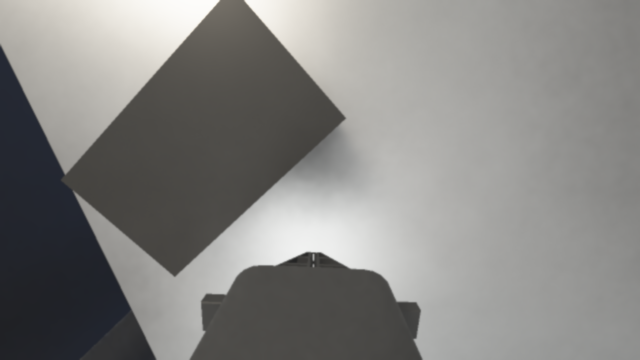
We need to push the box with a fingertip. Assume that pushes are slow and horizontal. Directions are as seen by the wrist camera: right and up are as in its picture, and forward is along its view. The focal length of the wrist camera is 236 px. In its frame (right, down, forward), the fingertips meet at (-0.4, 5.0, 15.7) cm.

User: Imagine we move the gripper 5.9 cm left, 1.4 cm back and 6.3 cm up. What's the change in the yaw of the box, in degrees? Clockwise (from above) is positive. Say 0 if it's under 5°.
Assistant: 0

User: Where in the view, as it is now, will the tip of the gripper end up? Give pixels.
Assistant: (217, 159)
